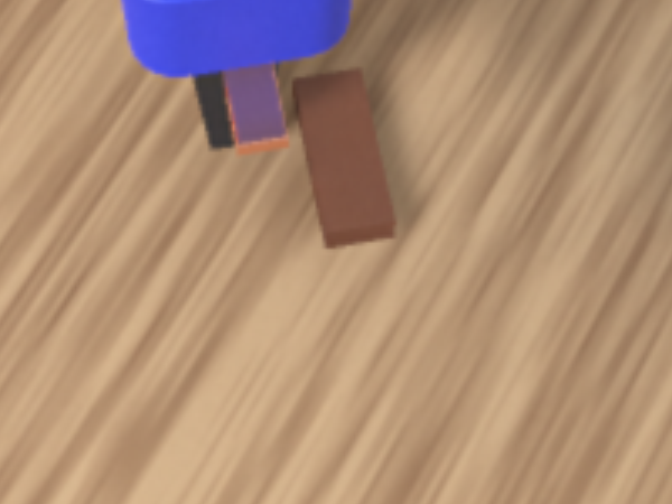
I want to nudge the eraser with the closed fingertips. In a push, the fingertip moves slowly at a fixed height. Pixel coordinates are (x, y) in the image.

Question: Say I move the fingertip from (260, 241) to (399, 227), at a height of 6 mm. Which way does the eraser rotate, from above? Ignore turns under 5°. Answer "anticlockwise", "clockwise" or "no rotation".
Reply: anticlockwise
